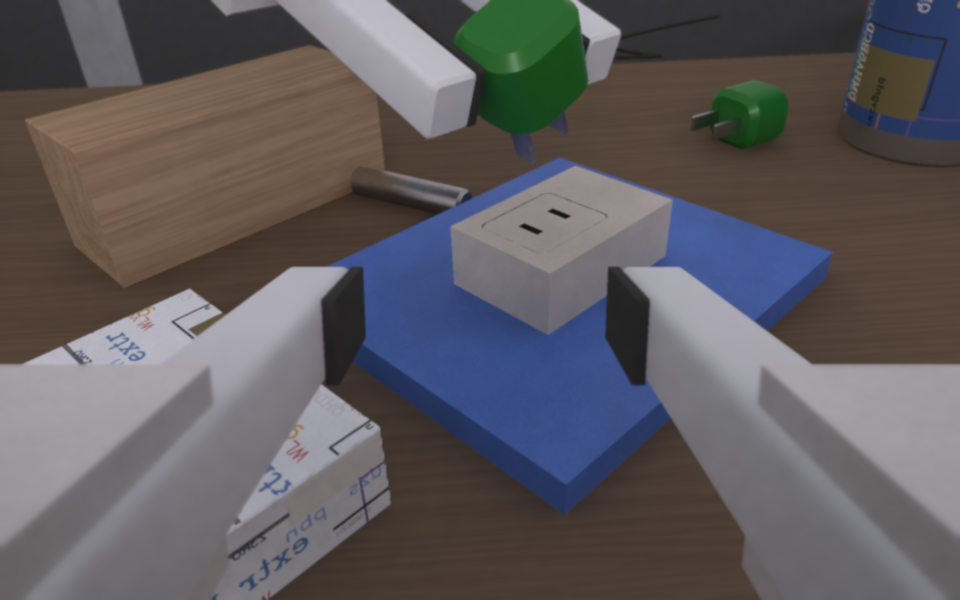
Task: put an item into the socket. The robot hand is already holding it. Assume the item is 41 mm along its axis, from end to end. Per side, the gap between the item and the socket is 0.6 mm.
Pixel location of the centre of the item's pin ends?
[542, 144]
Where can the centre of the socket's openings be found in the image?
[545, 221]
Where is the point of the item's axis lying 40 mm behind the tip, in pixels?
[513, 21]
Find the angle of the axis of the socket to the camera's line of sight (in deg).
62°
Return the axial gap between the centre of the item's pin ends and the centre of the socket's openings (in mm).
24.9 mm
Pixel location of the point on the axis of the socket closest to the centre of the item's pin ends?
[546, 140]
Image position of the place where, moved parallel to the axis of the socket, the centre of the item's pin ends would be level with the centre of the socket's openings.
[541, 224]
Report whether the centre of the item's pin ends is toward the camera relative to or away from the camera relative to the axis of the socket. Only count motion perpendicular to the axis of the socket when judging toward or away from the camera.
Toward
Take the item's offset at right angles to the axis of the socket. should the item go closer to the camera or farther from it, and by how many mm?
farther from the camera, 2.2 mm
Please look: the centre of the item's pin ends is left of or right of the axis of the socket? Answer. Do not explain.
Left
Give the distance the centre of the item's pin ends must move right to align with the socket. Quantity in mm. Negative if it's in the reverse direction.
1.1
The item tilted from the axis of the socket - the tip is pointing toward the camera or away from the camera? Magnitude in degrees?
Away, 24°
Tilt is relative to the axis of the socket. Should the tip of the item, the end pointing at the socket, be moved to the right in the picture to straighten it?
No
